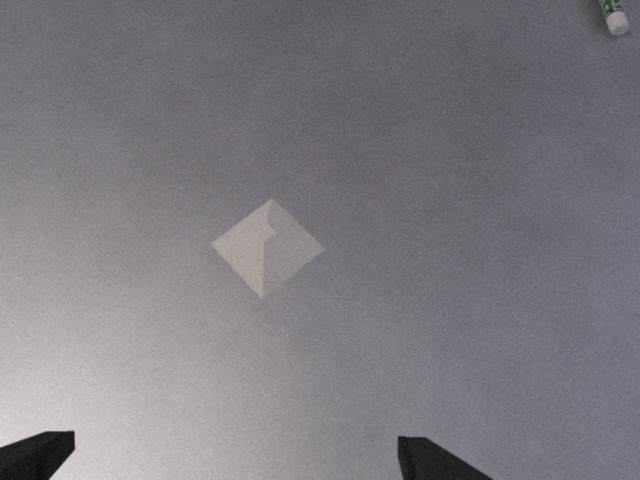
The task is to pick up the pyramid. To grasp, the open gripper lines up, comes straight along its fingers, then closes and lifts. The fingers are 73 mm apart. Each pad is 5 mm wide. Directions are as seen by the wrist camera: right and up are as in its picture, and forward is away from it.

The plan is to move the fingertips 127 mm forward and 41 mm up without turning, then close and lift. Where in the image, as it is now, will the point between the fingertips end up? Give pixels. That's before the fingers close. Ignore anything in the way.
(274, 251)

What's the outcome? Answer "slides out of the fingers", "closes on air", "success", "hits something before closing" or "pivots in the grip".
slides out of the fingers
